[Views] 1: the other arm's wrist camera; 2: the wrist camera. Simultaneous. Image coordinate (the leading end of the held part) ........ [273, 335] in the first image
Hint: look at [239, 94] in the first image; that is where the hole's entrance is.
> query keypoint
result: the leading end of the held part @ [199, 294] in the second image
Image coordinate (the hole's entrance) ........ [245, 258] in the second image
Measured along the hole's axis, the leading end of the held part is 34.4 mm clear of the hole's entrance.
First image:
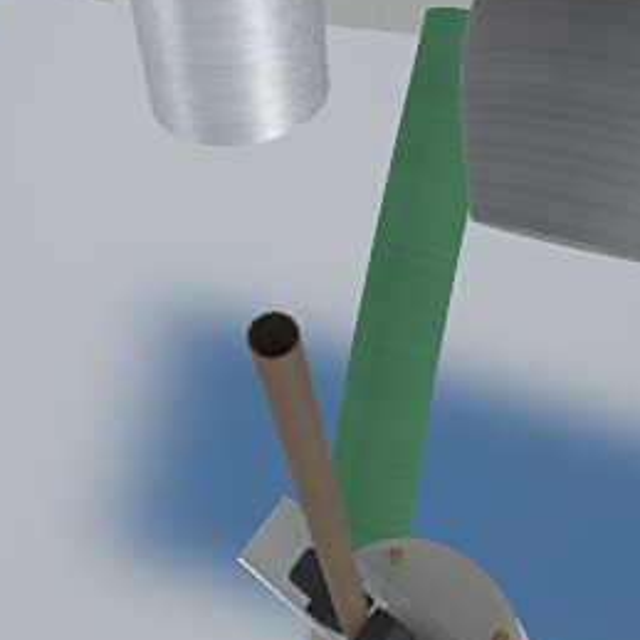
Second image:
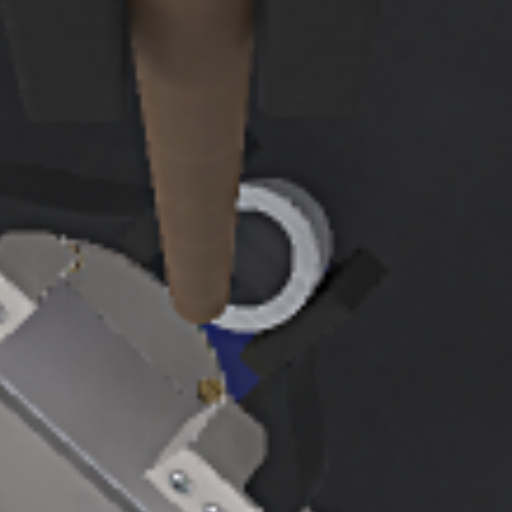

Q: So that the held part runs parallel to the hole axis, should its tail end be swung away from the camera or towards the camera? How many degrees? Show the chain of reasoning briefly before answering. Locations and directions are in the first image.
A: Leading end at [273, 335]
50 mm back along its center line: [316, 488]
If it were straight, that would be at [303, 558]
The difference has a component of 63.3 px away from the camera
At about 5.77 px/mm, that's 63.3 / 5.77 = 11.0 mm
Its tail end leans asin(11.0 / 50) = 13° that way, so its leading end points towards the camera
So: 13° towards

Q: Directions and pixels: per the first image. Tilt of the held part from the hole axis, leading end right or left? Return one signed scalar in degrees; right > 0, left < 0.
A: -4

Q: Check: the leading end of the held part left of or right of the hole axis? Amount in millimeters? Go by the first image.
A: 0.0 mm

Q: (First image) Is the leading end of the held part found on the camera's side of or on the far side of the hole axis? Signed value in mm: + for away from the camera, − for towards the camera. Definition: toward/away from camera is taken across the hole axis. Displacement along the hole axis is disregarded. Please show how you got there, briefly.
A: Leading end at [273, 335], hole at [239, 94]
Gap along the axis ≈ 34.4 mm
Pushed straight in, it lands at [242, 108]
Its miss has a component of 14.6 px towards the camera
Scale that way ≈ 5.48 px/mm
Offset = 14.6 / 5.48 = 2.7 mm
So: -2.7
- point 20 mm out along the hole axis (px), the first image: [259, 234]
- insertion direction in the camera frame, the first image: [-0.13, -0.79, -0.60]
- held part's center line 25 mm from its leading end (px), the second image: [199, 263]
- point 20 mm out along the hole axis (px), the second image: [229, 269]
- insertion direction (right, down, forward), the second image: [0.08, -0.20, 0.98]
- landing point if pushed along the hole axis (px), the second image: [230, 272]

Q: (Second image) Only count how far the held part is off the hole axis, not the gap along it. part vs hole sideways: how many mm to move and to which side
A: 1.9 mm, right

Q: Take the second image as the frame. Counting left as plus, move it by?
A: -1.9 mm
